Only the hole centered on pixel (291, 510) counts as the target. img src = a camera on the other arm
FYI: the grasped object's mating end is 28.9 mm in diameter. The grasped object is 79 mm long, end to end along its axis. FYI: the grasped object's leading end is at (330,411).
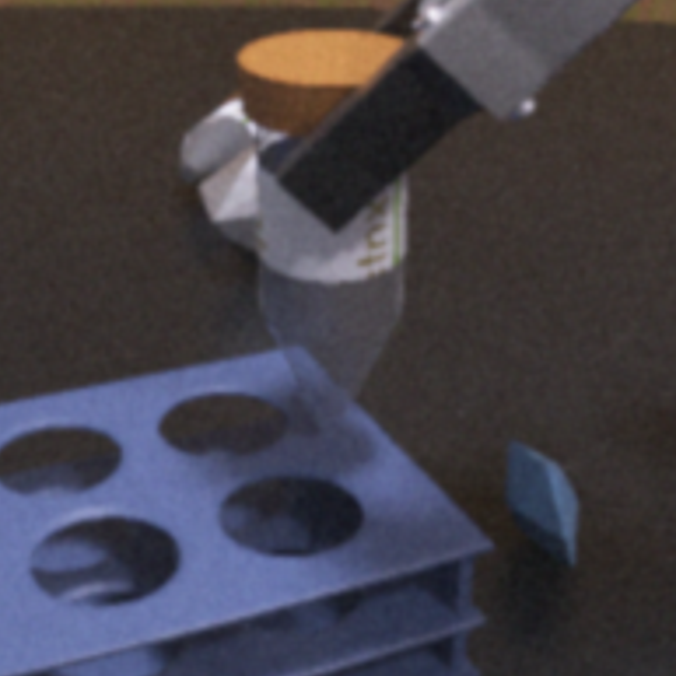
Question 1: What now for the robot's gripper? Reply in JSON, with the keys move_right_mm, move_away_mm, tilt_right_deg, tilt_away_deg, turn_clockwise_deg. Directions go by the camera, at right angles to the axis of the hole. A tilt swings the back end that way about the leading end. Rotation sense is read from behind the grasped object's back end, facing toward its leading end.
{"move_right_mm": -8.2, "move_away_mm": -24.2, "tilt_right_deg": 1, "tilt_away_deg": 3, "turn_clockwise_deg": 0}
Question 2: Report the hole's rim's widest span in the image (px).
146 px
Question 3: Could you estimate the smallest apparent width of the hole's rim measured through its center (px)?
83 px
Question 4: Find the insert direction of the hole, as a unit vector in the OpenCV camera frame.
[-0.02, 0.90, 0.43]
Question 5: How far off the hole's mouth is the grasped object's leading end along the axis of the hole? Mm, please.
9.2 mm
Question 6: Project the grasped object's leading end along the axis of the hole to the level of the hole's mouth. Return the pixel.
(330,447)
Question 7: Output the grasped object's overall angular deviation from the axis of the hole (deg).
3.4°
